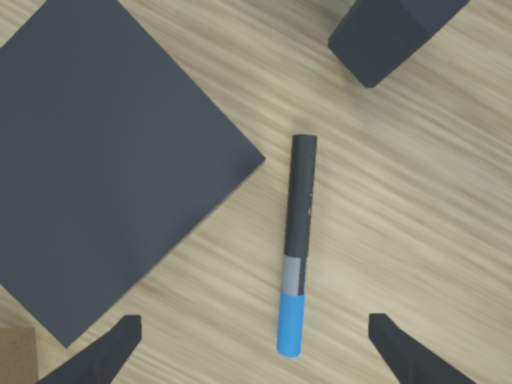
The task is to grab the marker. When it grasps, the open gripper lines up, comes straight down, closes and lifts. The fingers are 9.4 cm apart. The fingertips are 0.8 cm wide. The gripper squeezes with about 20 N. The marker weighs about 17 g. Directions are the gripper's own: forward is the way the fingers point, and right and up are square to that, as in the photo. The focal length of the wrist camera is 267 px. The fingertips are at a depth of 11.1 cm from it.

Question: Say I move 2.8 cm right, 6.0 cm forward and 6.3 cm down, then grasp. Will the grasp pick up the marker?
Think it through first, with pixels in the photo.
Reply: Open fingertips: (227, 369) and (371, 368)
Their height above the table: 1.1 cm
Way in: clear.
Between the pads: nothing. They close 0.7 cm to the side of it.
Answer: No.

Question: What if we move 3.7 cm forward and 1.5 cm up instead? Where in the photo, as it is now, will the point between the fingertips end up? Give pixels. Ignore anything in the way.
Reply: (255, 262)
